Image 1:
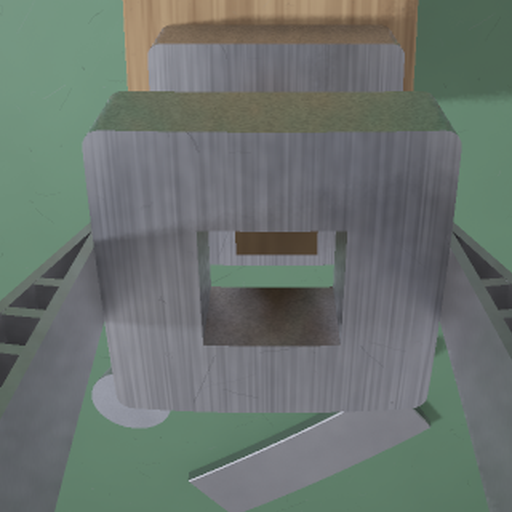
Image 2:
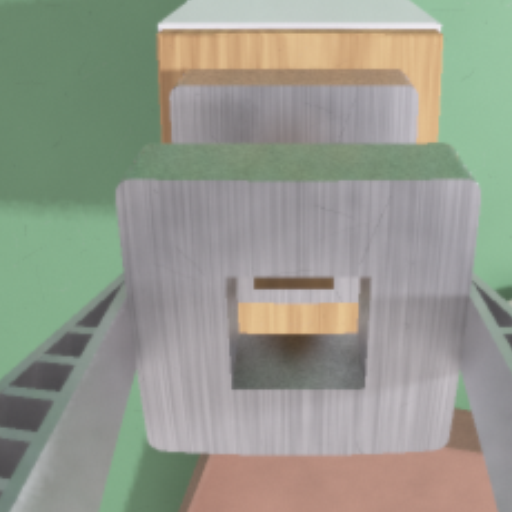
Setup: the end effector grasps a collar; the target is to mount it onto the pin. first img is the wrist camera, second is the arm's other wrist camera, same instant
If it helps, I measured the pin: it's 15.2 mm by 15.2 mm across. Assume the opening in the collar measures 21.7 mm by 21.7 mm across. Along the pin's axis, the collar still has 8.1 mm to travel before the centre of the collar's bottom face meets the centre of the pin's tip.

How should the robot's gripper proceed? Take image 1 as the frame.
It's lined up and straight, so slide it straight on.
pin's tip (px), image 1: (276, 220)
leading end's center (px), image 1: (272, 236)
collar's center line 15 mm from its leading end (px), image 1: (271, 286)
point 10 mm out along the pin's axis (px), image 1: (277, 249)
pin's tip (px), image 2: (293, 255)
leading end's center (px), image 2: (298, 283)
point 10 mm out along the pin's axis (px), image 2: (293, 282)
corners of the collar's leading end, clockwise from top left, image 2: (138, 142), (457, 142), (432, 393), (164, 393)
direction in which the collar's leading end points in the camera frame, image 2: [0.00, -0.24, 0.97]
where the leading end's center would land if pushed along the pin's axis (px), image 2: (298, 262)
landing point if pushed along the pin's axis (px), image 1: (272, 213)
